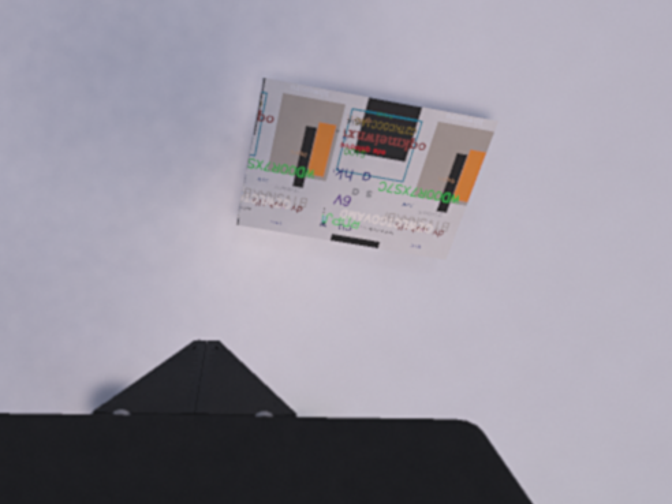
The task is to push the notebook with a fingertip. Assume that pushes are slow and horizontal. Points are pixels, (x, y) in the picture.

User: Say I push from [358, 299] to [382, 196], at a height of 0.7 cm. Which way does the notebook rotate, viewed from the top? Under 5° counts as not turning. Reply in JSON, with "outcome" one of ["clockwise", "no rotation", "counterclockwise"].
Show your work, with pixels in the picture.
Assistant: In the picture, it goes mostly up.
The center of mass is at [359, 173].
The push's line passes right of the center of mass.
Pushing up, right of the center of mass, turns it counterclockwise.
Answer: {"outcome": "counterclockwise"}
